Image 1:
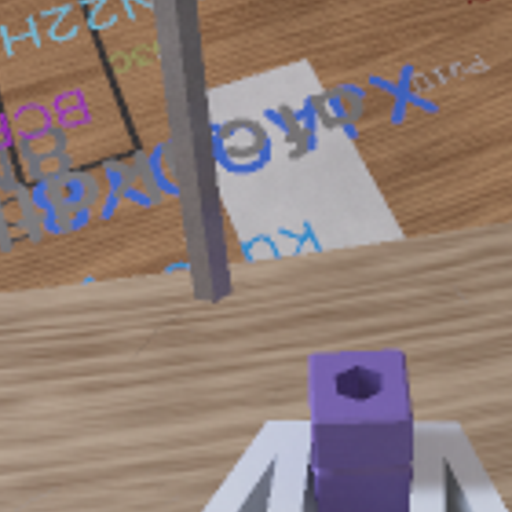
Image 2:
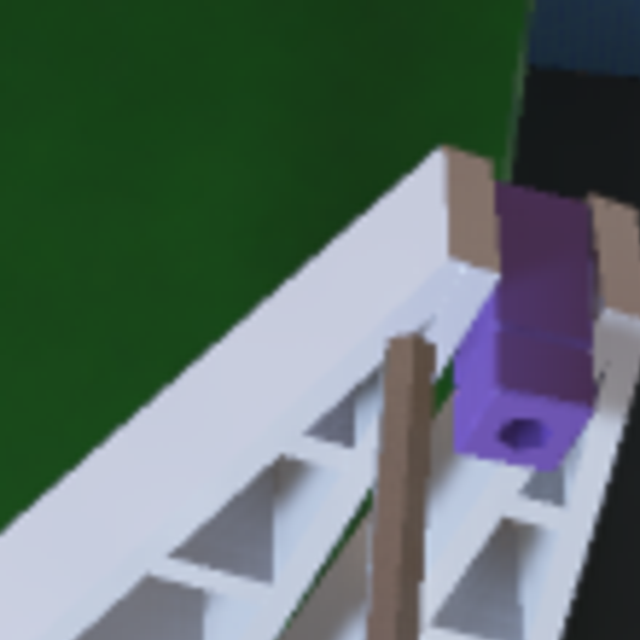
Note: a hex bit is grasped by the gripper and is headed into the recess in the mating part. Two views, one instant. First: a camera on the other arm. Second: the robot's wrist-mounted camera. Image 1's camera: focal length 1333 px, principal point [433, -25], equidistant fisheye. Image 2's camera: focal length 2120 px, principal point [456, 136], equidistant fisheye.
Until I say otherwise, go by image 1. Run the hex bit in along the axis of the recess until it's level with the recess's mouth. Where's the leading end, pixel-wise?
[214, 311]
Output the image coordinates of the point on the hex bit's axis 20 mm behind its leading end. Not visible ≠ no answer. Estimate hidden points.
[188, 118]
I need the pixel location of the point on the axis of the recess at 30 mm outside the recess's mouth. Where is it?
[352, 105]
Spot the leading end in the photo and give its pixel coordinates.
[212, 291]
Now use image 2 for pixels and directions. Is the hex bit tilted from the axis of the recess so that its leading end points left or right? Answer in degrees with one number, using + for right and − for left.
2
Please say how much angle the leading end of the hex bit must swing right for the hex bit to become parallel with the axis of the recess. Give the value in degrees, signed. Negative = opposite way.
-2
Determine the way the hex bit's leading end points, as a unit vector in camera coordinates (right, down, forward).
[0.04, -0.72, 0.69]
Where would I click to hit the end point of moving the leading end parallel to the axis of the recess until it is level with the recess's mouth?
[410, 320]
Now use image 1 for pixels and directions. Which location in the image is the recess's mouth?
[358, 383]
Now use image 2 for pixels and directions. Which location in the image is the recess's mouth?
[524, 434]
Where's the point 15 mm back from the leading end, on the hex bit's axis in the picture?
[399, 509]
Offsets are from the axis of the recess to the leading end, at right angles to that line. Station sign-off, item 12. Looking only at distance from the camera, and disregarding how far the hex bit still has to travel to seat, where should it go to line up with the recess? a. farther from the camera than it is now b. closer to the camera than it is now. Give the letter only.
a
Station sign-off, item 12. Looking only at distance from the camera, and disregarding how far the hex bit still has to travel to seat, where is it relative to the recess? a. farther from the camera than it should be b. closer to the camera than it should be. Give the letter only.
b
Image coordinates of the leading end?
[410, 347]
